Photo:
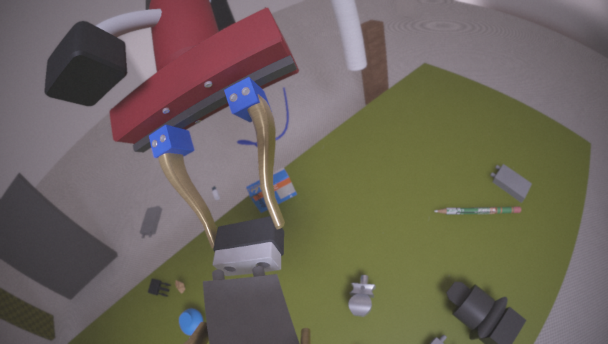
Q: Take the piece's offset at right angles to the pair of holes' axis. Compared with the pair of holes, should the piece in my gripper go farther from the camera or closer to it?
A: It should go farther from the camera.
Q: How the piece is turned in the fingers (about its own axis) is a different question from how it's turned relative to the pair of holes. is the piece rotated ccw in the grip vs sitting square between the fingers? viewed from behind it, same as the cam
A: no
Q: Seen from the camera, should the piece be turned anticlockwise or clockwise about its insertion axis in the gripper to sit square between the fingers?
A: Anticlockwise
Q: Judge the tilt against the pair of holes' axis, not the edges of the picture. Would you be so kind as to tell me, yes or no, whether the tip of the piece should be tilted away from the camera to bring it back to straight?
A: No
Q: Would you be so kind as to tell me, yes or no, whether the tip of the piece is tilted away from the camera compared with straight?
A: Yes
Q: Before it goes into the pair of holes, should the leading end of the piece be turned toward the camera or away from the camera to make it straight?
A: toward
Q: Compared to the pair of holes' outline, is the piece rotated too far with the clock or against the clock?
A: with
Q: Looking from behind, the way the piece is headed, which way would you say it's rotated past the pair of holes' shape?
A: Clockwise.
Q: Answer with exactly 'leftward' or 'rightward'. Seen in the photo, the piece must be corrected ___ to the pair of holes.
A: rightward
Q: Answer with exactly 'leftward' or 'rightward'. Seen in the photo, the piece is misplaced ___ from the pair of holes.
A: leftward
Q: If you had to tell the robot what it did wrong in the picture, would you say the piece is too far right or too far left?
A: I'd say it's too far left.
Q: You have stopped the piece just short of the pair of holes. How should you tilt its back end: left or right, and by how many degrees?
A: Left, 14°
